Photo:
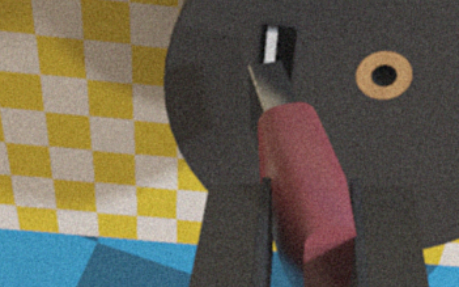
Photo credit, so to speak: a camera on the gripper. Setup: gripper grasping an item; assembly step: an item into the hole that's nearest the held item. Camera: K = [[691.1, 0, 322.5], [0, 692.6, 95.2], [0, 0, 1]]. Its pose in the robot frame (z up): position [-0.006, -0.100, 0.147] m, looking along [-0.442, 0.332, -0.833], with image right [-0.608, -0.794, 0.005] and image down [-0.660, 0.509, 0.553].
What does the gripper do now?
Tilt the item's back end 16 degrees left, pivoting on its leading end. Twist it 6 degrees clockwise, as seen from its back end. Move the item 0.9 mm right. Then push it straight in.

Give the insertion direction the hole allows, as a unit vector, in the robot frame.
[0.00, 0.00, -1.00]

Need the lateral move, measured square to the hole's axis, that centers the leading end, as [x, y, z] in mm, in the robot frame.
[-0.4, -0.8, 0.0]

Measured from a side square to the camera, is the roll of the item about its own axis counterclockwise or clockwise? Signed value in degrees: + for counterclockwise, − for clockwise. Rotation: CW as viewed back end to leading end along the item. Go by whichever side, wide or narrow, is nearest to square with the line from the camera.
-15
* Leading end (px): [265, 98]
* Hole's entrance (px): [275, 64]
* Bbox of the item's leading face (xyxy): [247, 59, 281, 134]
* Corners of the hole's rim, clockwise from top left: [260, 23], [297, 27], [288, 101], [254, 98]
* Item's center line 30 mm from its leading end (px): [328, 268]
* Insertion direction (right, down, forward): [-0.01, -0.55, 0.83]
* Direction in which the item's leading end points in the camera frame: [-0.28, -0.58, 0.77]
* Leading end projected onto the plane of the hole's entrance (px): [269, 65]
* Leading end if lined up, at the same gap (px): [272, 97]
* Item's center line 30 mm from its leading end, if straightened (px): [246, 265]
